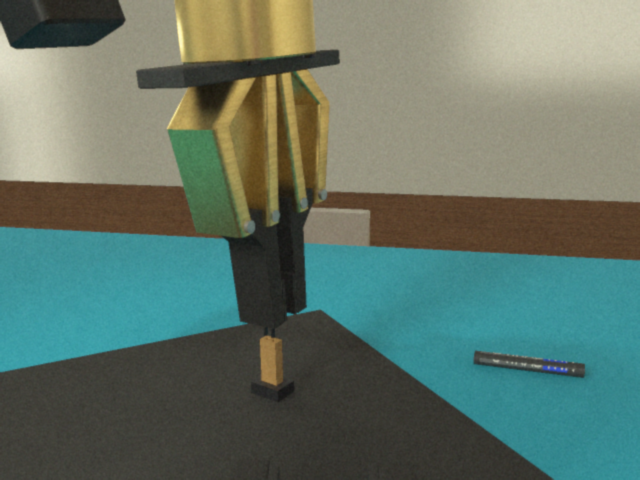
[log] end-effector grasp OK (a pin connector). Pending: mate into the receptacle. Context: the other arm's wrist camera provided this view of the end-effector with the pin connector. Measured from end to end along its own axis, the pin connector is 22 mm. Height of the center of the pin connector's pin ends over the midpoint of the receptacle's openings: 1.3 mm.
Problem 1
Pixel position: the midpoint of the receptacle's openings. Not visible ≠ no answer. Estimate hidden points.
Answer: x=270, y=339
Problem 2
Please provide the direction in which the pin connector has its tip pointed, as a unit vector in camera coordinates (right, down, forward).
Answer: [-0.05, 0.97, 0.24]
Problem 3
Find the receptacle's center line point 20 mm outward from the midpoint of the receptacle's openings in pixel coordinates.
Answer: x=269, y=293
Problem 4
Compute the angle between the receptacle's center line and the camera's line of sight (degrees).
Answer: 66.1
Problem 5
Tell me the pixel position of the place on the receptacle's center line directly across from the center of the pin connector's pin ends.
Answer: x=270, y=336
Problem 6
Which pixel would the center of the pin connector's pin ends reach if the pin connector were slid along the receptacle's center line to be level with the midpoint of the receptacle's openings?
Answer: x=269, y=339
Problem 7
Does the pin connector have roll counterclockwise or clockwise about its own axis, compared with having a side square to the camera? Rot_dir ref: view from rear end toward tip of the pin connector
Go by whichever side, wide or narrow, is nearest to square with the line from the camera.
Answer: Clockwise
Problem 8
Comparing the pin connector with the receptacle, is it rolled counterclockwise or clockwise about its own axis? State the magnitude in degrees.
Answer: Can't tell exactly from this view: somewhere between 17.0° clockwise and 25.0° counterclockwise. I'd look again from closer, or from another side.
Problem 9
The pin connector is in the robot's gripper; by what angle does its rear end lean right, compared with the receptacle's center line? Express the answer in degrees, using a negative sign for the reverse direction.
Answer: 3.8
